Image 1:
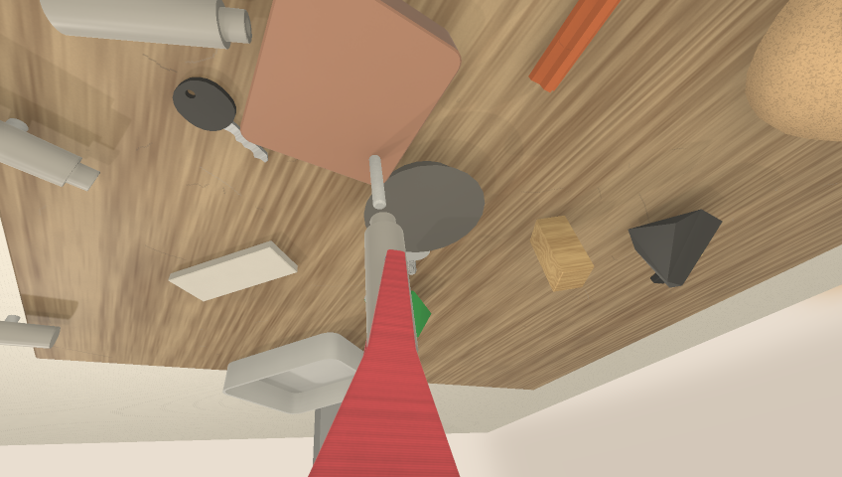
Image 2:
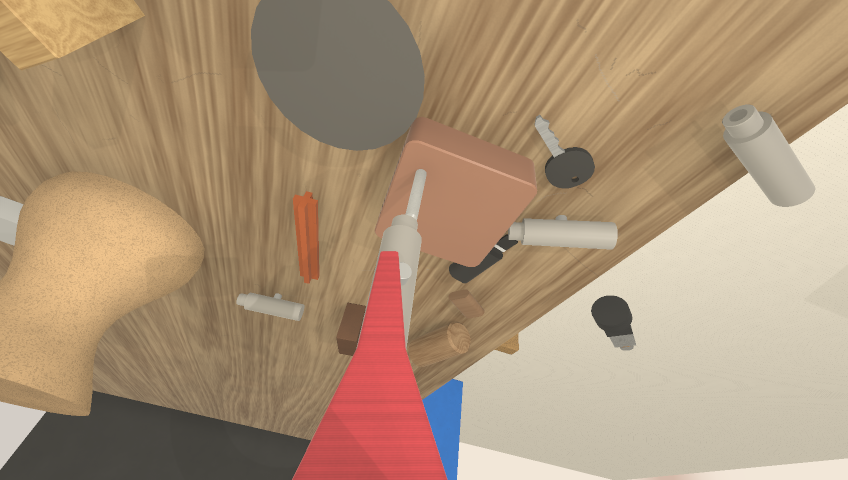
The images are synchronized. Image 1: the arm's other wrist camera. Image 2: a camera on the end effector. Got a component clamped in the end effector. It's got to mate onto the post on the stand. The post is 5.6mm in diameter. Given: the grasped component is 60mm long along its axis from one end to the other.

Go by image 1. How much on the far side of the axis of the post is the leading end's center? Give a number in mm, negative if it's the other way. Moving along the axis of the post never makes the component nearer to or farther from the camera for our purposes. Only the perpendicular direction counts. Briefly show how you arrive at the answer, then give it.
Image 1: leading end at (382, 220), post at (379, 206)
Image 2: leading end at (405, 222), post at (410, 219)
Let g be the gap along the axis, d the offset away from image 1's camera, and s the offset to the right in image 1
s ≈ 0.7 mm
In image 1 it looks 6.4 mm out along the axis: 0.7 g + 0.72 d = 6.4
In image 2 it looks 1.9 mm out along the axis: 0.72 g - 0.64 d + 0.27 s = 1.9
Solving: g = 5.5 mm, d = 3.5 mm
Final answer: 3.5
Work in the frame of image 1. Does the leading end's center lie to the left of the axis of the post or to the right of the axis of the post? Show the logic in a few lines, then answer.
Leading end at (382, 220), post at (379, 206)
Gap along the axis ≈ 5.5 mm
Pushed straight on, it lands at (381, 211)
Its miss has a component of 1.5 px right
Scale that way ≈ 2.31 px/mm
Offset = 1.5 / 2.31 = 0.6 mm
Final answer: right
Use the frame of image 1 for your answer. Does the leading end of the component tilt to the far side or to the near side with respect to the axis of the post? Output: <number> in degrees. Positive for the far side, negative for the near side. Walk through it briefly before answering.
If it were straight, the component would be seen about 47° from end-on
It's seen about 44° from end-on
Its back end leans 47 - 44 = 3° to the near side, so its leading end points to the far side
Final answer: 3
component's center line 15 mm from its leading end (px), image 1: (384, 247)
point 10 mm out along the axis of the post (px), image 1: (381, 223)
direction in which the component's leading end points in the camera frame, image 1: [-0.13, -0.73, 0.67]
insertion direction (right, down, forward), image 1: [-0.15, -0.76, 0.64]
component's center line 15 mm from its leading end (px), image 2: (399, 250)
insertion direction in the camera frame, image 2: [0.14, -0.74, 0.65]
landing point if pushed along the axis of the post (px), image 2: (407, 213)
